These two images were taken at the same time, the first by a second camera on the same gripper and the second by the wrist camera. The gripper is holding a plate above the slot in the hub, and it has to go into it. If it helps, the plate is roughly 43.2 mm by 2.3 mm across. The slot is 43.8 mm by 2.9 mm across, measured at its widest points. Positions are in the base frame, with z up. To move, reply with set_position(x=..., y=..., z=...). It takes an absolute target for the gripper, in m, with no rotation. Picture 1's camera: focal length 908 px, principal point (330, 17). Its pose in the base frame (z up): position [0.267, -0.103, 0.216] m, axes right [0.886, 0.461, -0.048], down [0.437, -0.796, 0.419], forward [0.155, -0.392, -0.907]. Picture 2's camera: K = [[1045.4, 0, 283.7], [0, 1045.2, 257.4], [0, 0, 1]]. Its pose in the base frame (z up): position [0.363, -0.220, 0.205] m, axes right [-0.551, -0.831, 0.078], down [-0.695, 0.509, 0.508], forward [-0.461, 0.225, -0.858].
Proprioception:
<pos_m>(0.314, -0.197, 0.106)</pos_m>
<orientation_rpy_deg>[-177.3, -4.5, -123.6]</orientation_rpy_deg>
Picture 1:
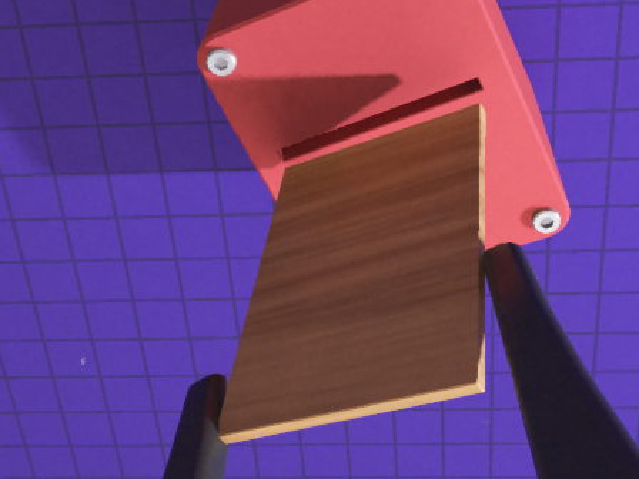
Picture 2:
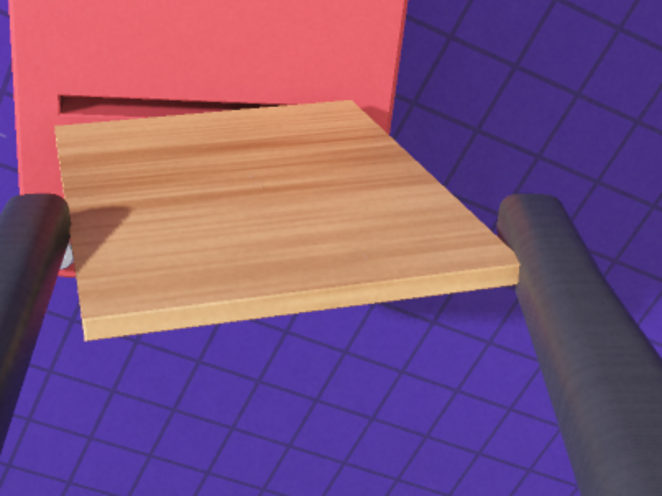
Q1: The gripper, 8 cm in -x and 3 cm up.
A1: set_position(x=0.234, y=-0.197, z=0.136)
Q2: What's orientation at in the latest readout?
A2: [-177.3, -4.5, -123.6]
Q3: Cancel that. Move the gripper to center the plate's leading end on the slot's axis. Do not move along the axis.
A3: set_position(x=0.313, y=-0.197, z=0.106)
